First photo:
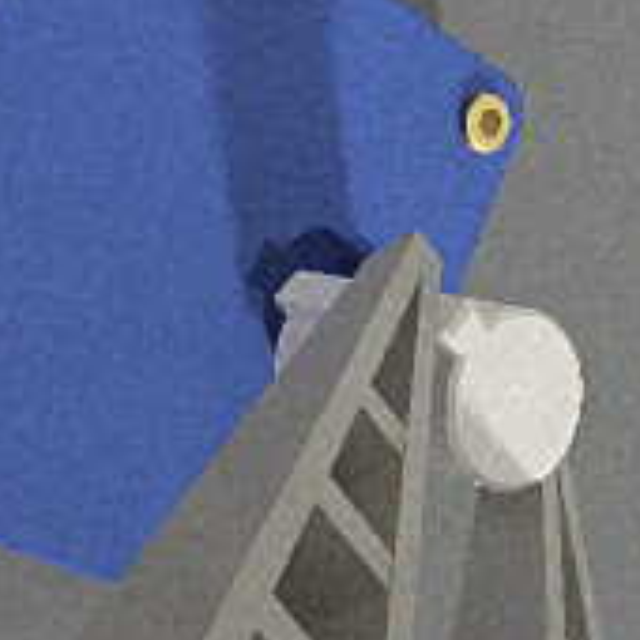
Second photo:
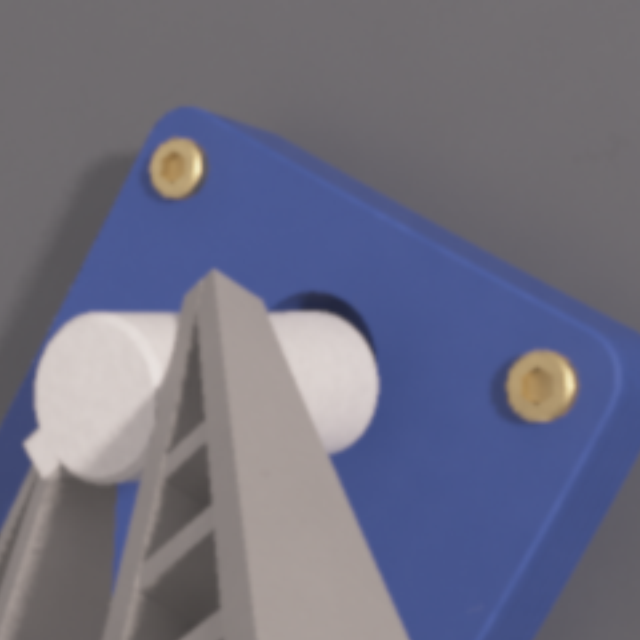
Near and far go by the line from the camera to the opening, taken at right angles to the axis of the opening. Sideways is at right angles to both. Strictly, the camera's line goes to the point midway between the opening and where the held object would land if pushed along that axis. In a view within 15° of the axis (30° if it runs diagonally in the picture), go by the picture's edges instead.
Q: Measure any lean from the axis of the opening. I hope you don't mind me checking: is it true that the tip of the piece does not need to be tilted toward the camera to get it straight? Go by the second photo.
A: Yes
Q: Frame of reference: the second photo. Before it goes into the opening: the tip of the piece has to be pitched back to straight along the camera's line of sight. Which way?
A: Away from the lens
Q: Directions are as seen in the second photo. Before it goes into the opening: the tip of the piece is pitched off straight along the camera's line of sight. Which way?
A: Toward the lens
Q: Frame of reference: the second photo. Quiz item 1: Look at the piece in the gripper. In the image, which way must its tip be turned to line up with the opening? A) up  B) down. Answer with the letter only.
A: B
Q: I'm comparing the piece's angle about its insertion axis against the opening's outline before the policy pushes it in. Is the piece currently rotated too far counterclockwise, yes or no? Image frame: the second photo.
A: No.
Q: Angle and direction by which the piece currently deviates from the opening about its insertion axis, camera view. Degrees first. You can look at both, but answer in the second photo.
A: 22.4° clockwise
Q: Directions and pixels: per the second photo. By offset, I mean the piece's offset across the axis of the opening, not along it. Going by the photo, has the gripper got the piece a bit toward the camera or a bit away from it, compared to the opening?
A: A bit toward the camera, 3.4 mm.
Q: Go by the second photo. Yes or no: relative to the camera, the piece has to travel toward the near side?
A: No
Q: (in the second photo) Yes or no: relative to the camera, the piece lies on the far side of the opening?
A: No
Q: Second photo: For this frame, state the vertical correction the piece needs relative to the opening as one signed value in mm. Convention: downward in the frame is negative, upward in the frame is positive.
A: +1.5 mm
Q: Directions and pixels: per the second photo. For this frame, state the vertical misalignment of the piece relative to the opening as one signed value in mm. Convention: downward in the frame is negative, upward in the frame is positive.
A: -1.5 mm
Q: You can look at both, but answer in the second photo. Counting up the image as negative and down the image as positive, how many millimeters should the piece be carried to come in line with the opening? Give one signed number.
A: -1.5 mm
